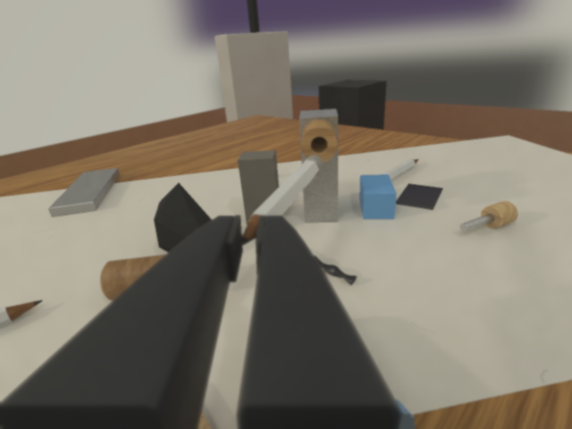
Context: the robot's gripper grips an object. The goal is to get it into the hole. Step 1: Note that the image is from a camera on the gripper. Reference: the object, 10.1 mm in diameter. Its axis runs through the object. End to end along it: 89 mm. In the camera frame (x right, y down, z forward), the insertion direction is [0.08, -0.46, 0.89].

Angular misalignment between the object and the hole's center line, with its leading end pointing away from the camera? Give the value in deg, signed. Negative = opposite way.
-1
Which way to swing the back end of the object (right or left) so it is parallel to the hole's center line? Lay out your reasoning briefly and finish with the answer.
Leading end at [315, 162]
50 mm back along its center line: [281, 199]
If it were straight, that would be at [314, 199]
The difference has a component of 33.6 px left
At about 2.26 px/mm, that's 33.6 / 2.26 = 14.9 mm
Its back end leans asin(14.9 / 50) = 17° that way, so its leading end points right
So: right
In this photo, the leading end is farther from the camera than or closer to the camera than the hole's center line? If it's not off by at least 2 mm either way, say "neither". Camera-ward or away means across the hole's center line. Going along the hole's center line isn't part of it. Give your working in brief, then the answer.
Leading end at [315, 162], hole at [319, 145]
Gap along the axis ≈ 32.2 mm
Pushed straight in, it lands at [315, 147]
Its miss has a component of 1.6 px farther from the camera
Scale that way ≈ 1.51 px/mm
Offset = 1.6 / 1.51 = 1.1 mm
So: neither
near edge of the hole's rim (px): [319, 136]
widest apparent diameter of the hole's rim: 17 px
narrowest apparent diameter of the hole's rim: 16 px
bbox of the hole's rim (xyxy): [310, 136, 327, 153]
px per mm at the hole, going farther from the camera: 1.5
